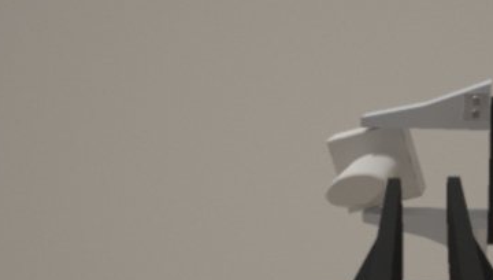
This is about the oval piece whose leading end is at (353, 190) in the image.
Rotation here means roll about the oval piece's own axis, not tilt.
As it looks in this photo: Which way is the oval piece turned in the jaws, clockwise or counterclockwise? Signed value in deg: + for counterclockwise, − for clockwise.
16
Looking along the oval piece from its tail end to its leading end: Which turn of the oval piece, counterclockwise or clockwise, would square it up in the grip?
Counterclockwise
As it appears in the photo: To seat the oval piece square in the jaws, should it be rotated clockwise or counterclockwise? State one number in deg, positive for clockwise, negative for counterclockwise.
16
